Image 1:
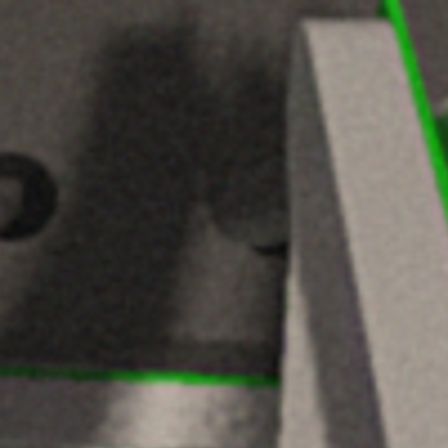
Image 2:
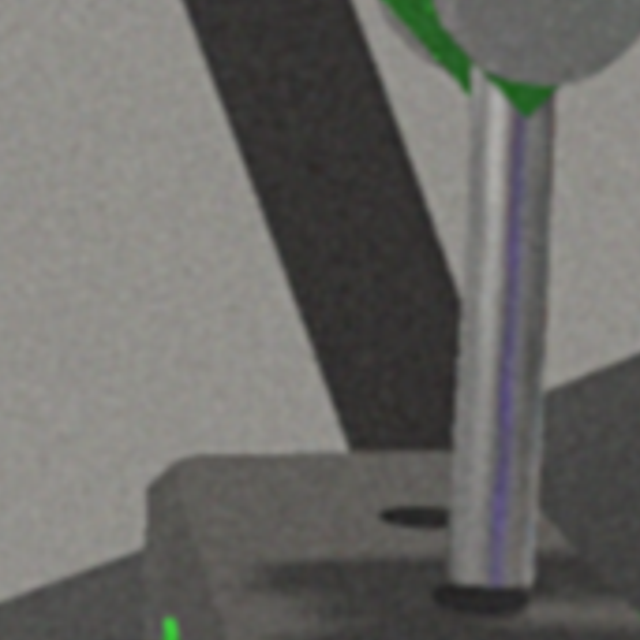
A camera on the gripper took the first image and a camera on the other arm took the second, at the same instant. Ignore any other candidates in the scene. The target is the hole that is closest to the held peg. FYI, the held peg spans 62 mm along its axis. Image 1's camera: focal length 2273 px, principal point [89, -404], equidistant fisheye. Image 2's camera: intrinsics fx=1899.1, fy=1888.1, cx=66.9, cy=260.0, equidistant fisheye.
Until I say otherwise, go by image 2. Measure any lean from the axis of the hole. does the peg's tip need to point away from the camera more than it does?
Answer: yes
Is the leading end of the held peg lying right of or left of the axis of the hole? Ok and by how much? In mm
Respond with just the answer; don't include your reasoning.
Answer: 0 mm
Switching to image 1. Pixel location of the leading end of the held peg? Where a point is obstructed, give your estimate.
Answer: [256, 208]
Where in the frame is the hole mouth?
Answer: [278, 212]
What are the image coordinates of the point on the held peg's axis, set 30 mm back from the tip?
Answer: [405, 164]
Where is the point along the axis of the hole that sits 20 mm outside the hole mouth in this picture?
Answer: [314, 165]
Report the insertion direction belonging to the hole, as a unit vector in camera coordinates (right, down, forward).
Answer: [-0.04, 0.41, 0.91]
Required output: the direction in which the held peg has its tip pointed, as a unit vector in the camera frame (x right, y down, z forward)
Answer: [-0.23, 0.34, 0.91]
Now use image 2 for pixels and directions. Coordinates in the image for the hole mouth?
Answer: [480, 597]
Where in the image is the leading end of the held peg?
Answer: [488, 581]
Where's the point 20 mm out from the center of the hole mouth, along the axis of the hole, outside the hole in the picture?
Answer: [496, 303]
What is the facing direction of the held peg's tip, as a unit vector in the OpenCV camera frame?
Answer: [-0.06, 1.00, -0.06]
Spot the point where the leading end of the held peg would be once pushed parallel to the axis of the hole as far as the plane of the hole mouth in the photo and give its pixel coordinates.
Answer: [487, 606]
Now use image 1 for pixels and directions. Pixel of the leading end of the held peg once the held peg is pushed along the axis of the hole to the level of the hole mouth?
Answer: [253, 211]
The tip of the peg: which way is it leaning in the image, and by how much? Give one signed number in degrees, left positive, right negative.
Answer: 11.4°
